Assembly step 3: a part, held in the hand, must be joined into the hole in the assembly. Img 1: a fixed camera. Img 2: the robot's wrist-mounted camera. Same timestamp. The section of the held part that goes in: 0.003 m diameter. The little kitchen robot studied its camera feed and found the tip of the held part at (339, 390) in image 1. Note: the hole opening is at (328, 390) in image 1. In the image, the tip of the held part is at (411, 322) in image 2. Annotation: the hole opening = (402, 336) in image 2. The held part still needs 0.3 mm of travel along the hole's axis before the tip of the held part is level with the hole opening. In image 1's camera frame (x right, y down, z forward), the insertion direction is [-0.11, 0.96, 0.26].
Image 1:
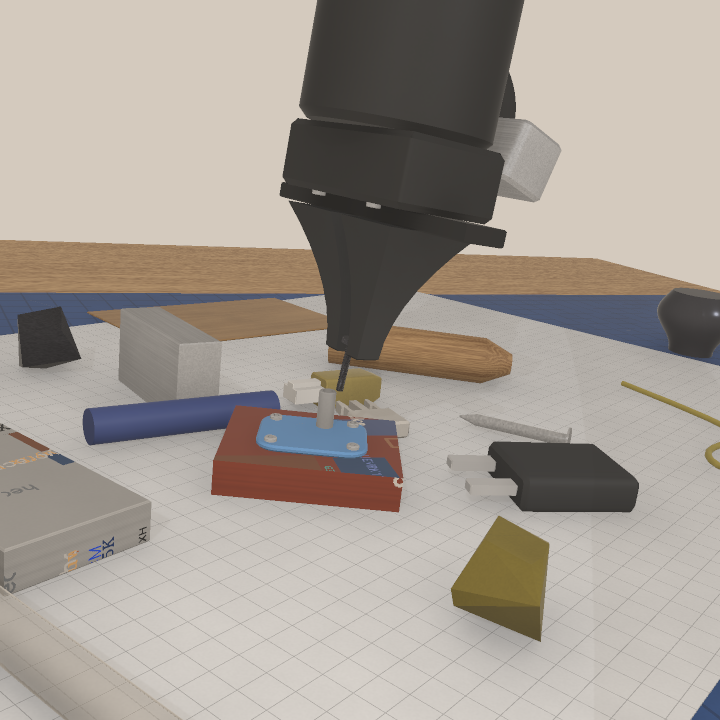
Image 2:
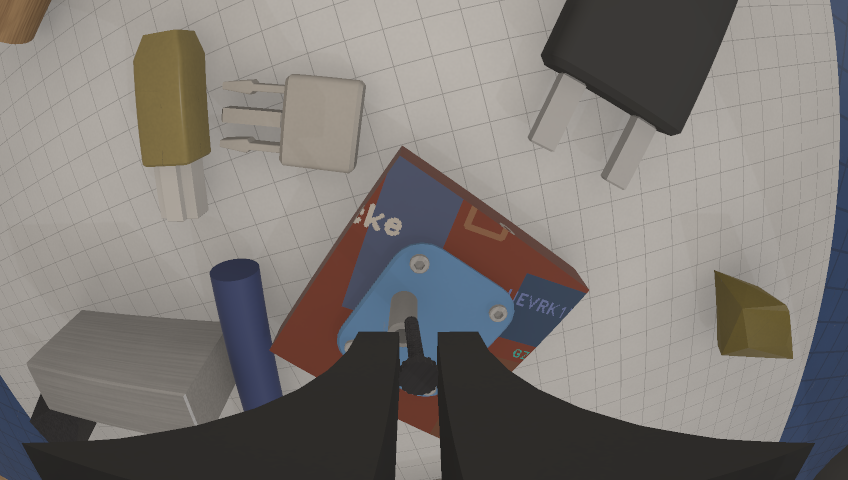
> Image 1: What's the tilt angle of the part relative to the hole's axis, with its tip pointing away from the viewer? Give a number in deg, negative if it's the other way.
0.6

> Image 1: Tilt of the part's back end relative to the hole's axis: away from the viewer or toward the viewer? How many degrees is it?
Toward, 0.6 deg

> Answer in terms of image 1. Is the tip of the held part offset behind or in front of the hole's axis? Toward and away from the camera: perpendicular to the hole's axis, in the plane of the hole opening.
Behind

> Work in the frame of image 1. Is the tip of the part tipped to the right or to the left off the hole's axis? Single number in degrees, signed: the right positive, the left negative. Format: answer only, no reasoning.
-7.1

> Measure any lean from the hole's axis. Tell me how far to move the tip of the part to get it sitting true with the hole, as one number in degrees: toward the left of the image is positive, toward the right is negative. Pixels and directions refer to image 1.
-7.1°
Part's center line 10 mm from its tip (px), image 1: (345, 365)
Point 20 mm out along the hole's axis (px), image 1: (333, 339)
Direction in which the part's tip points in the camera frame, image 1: [-0.23, 0.94, 0.27]
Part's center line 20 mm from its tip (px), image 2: (418, 375)
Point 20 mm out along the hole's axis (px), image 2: (399, 399)
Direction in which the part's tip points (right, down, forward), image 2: [-0.08, -0.29, 0.95]
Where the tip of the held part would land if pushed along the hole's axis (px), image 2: (411, 321)
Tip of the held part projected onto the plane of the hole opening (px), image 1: (339, 391)

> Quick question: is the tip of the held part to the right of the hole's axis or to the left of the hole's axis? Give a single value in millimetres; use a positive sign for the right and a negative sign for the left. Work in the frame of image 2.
1.7

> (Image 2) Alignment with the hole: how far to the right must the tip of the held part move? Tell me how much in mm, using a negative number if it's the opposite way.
-1.7
